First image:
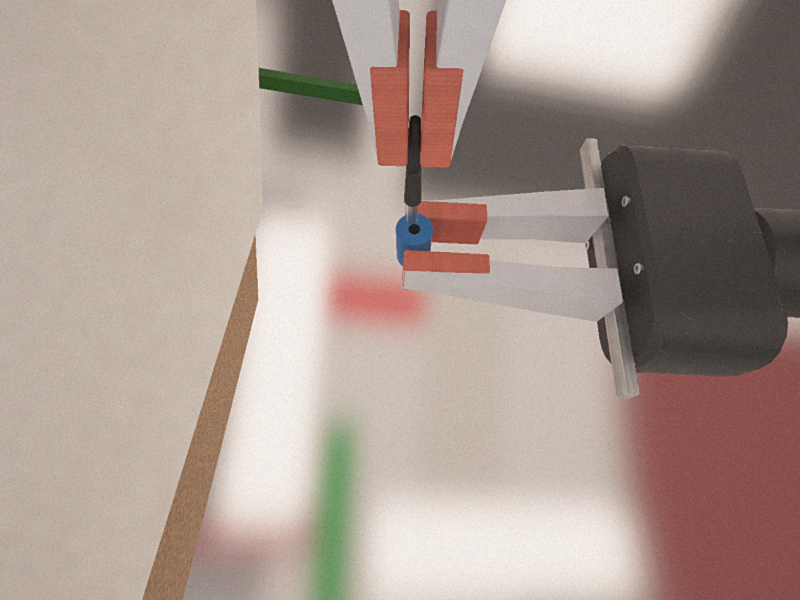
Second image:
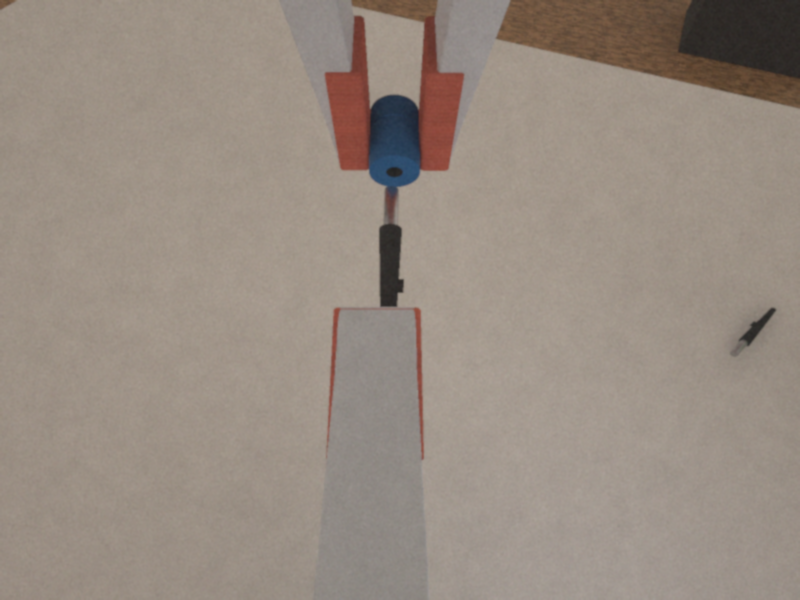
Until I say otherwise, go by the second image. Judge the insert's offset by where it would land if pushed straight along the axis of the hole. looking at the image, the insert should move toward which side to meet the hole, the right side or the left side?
the right side
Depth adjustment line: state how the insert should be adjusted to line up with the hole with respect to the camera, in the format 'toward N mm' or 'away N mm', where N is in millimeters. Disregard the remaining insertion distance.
toward 1.1 mm
